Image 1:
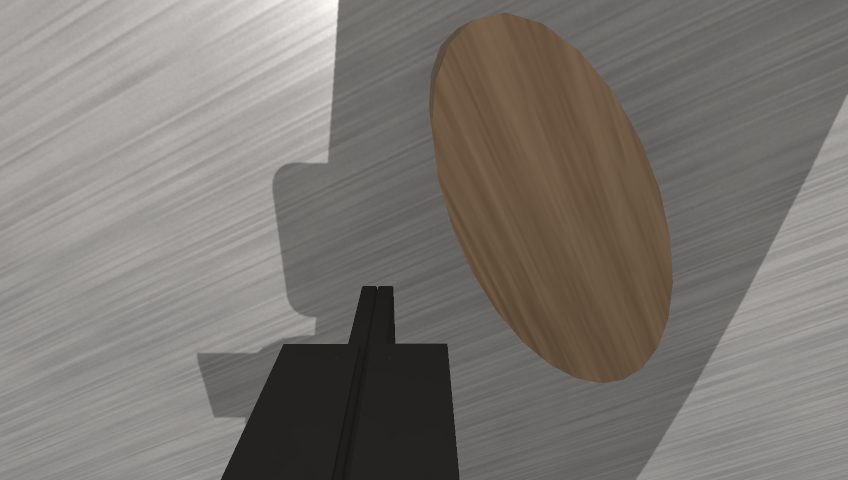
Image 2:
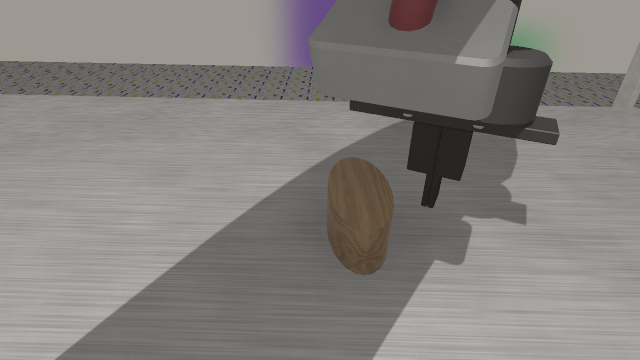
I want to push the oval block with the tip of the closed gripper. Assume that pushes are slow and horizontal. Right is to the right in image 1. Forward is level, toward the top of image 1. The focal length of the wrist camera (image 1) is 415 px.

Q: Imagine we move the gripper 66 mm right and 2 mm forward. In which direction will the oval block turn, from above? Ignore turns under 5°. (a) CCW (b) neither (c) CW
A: a

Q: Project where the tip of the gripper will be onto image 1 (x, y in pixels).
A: (657, 307)
